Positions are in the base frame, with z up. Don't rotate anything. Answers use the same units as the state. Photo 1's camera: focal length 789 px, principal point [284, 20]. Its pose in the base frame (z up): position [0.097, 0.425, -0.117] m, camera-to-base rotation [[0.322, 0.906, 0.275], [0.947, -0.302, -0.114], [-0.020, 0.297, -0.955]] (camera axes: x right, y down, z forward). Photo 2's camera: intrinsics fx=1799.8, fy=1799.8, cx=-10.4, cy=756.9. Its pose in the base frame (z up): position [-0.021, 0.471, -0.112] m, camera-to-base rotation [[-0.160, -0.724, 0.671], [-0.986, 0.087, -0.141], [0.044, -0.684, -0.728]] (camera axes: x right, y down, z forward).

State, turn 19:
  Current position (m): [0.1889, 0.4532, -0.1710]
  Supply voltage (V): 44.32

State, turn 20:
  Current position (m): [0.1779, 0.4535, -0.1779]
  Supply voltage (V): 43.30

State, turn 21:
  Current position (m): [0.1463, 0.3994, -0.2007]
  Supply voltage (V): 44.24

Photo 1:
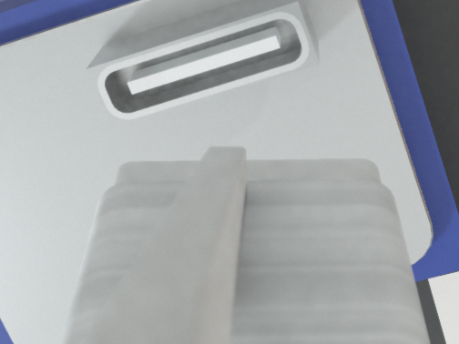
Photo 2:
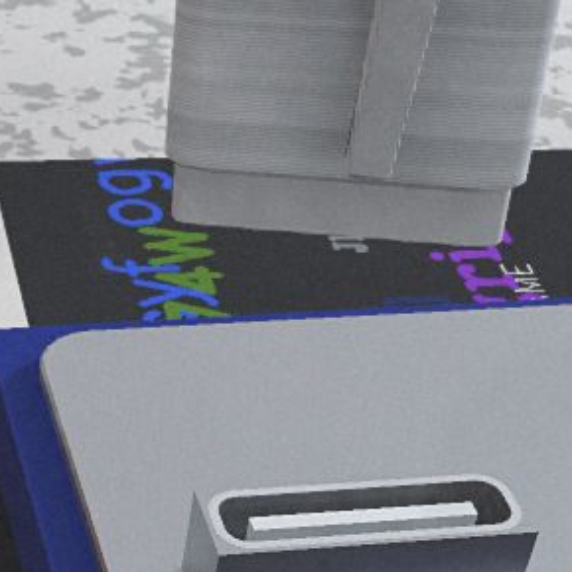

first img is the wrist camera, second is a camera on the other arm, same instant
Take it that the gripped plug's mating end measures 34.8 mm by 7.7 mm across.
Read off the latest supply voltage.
44.24 V
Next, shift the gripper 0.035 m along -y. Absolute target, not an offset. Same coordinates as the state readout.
[0.1463, 0.3644, -0.2007]
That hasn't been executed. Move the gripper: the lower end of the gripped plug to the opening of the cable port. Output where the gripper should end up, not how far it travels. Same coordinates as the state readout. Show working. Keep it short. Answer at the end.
Now at [0.1463, 0.3994, -0.2007]
Move by [-0.0064, -0.0086, -0.0347]
x: 0.1463 - 0.0064 = 0.1399
y: 0.3994 - 0.0086 = 0.3908
z: -0.2007 - 0.0347 = -0.2354
So: [0.1399, 0.3908, -0.2354]
